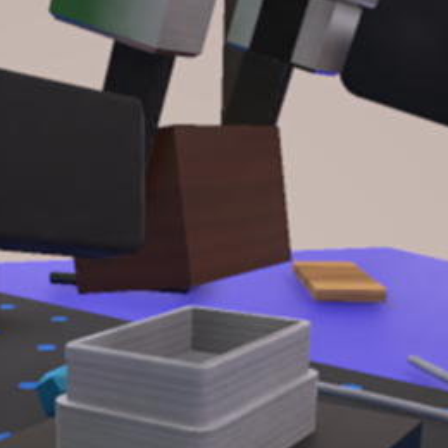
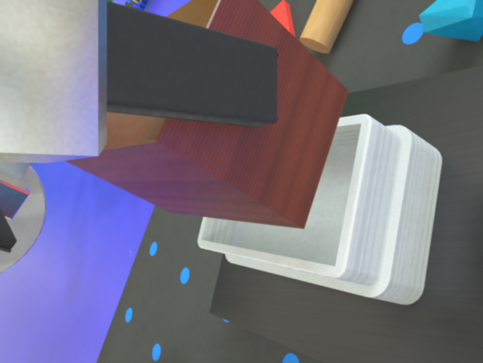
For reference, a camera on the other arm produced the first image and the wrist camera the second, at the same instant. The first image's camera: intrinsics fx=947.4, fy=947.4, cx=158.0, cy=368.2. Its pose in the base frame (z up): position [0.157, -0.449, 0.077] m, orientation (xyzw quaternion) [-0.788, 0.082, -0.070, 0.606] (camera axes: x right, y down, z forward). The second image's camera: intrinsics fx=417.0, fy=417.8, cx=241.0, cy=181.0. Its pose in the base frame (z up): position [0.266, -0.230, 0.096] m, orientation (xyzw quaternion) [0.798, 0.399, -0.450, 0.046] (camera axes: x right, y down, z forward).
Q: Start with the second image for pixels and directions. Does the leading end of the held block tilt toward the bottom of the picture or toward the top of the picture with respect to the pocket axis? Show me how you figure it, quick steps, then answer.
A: Leading end at (246, 161)
10 mm back along its center line: (210, 137)
If it were straight, that would be at (207, 145)
The difference has a component of 8.1 px toward the top of the picture
At about 5.24 px/mm, that's 8.1 / 5.24 = 1.5 mm
Its back end leans asin(1.5 / 10) = 9° that way, so its leading end points toward the bottom of the picture
Final answer: down

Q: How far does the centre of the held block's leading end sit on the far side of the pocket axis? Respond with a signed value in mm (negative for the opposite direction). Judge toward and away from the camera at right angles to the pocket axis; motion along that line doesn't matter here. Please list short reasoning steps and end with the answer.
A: The second image: leading end at (246, 161), pocket at (268, 190)
The first image: leading end at (190, 277), pocket at (195, 331)
Let g be the gap along the axis, d the offset away from the second image's camera, and s the offset downward in the second image
s ≈ -4.1 mm
In the second image it looks 6.3 mm out along the axis: 0.76 g + 0.65 d + 0.02 s = 6.3
In the first image it looks 11.1 mm out along the axis: 0.98 g - 0.16 d - 0.15 s = 11.1
Solving: g = 10.3 mm, d = -2.3 mm
Final answer: -2.3
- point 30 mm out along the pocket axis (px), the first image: (198, 181)
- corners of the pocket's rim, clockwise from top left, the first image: (75, 343), (192, 307), (302, 321), (199, 363)
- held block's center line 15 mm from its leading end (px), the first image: (182, 203)
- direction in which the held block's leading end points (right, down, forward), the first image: [0.12, 0.98, 0.17]
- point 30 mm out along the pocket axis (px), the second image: (151, 145)
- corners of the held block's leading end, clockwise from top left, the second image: (210, 119), (349, 91), (305, 229), (171, 213)
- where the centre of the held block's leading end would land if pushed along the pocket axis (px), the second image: (282, 176)
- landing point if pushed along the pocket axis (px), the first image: (189, 326)

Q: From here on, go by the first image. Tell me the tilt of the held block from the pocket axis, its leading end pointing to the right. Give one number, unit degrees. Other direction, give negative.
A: 8
